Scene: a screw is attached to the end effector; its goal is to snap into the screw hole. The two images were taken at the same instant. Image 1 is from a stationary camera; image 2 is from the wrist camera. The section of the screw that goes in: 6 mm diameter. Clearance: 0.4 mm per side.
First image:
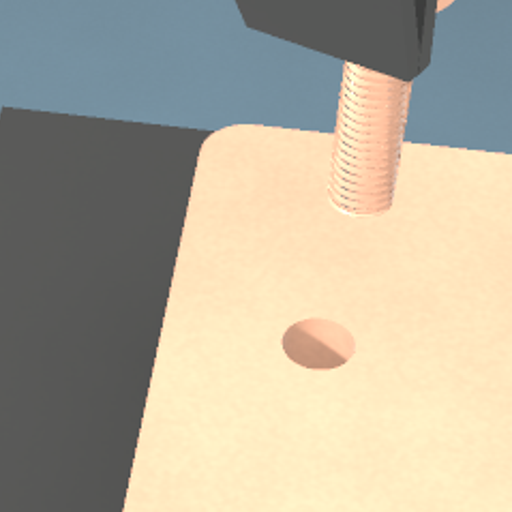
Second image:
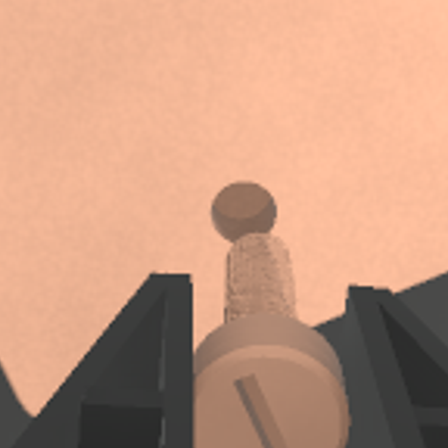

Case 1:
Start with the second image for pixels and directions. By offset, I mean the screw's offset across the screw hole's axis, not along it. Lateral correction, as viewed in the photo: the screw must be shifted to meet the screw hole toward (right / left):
Left
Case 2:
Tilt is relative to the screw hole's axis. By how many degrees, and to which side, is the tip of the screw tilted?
2° to the right
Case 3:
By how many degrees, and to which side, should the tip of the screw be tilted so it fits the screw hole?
2° to the left
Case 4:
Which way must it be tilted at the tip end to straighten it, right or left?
left
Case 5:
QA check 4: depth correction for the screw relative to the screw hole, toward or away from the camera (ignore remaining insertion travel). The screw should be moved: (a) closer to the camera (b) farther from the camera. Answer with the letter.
b
